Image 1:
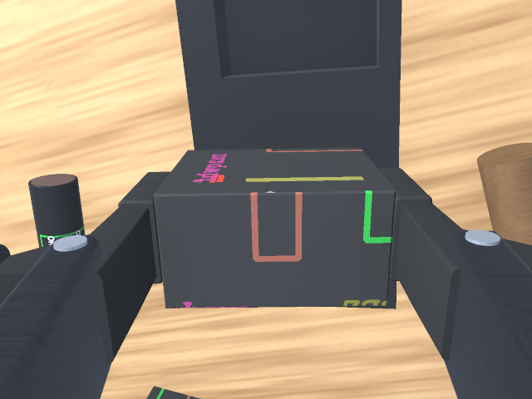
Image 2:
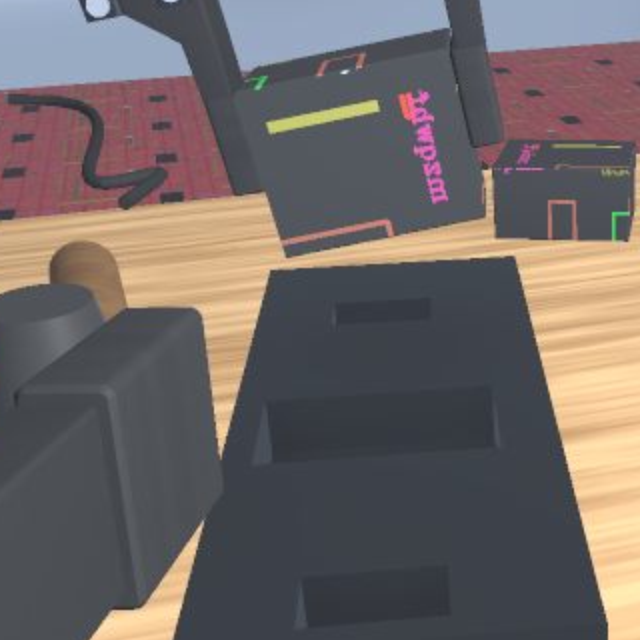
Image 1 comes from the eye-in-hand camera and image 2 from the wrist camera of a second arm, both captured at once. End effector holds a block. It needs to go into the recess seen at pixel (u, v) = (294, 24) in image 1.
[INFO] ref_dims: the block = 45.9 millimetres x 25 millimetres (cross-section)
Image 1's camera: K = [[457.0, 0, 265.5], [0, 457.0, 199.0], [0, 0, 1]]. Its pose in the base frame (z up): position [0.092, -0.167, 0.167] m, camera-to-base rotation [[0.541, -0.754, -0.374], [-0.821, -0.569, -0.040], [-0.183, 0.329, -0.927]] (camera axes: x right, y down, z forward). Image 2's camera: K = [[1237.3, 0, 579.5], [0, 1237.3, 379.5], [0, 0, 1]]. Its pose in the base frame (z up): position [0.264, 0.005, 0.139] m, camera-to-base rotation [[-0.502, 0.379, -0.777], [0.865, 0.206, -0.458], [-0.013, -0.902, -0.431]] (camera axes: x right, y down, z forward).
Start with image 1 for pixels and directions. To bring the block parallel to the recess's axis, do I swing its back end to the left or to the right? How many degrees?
left, 10 deg

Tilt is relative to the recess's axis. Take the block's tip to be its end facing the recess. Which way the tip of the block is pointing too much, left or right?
It points too much to the left.

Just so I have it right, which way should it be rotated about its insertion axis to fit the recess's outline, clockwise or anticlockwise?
Anticlockwise

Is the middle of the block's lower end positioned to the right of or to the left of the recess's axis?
left

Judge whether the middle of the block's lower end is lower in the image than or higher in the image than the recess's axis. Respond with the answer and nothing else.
lower

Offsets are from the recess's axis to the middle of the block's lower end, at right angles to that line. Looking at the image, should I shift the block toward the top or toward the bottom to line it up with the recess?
Shift it toward the top of the image.
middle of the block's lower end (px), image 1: (274, 192)
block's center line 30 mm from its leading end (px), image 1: (274, 236)
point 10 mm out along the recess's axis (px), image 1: (290, 23)
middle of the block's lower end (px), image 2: (389, 220)
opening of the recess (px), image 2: (378, 423)
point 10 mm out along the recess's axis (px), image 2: (374, 380)
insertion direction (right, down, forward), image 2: [0.01, 0.90, 0.43]
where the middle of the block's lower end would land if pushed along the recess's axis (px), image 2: (399, 339)
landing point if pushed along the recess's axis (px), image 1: (289, 164)

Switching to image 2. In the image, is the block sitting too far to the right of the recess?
Yes
